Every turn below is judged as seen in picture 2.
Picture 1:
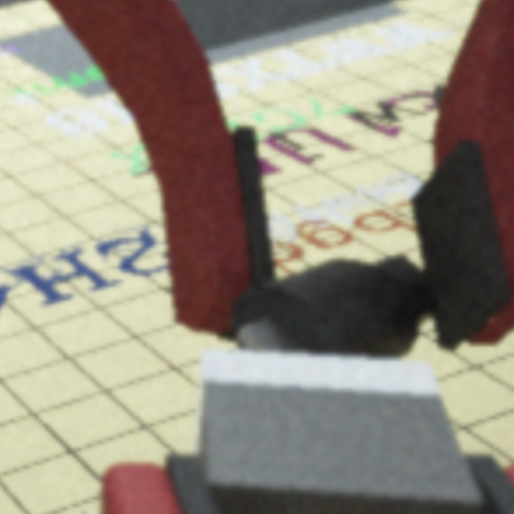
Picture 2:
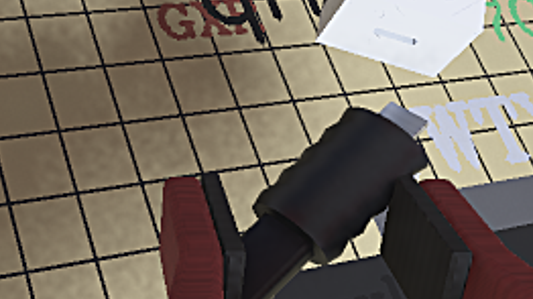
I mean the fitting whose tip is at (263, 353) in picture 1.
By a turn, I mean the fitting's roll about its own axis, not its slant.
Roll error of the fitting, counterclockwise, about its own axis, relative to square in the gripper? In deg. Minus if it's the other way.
24.8
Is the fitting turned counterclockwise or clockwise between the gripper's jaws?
counterclockwise
